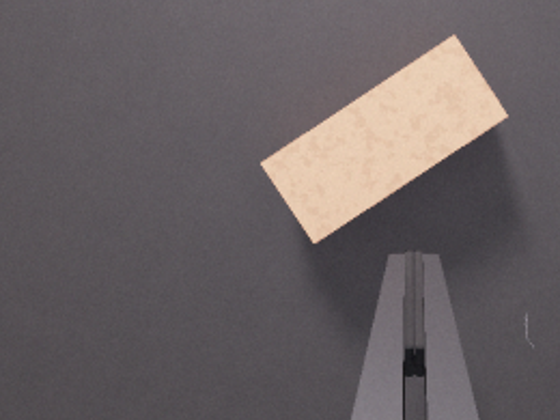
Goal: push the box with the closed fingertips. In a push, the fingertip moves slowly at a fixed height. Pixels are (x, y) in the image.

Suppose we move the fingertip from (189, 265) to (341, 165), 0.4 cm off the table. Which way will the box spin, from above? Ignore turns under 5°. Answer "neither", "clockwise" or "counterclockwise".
neither
